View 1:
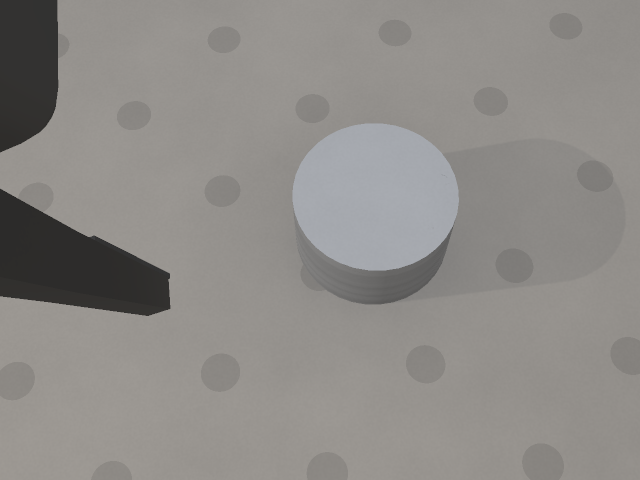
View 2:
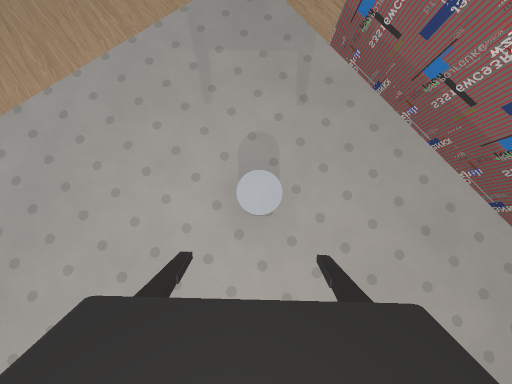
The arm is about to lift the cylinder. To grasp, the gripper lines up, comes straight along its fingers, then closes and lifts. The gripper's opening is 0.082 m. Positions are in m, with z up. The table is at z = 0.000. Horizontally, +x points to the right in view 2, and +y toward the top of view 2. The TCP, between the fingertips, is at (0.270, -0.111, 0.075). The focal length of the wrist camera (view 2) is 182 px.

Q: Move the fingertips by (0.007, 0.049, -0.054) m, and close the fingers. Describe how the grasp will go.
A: It's held firmly, and lifts cleanly.

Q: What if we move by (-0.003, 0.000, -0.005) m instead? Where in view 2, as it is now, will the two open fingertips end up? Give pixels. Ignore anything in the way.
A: (190, 253) and (309, 256)
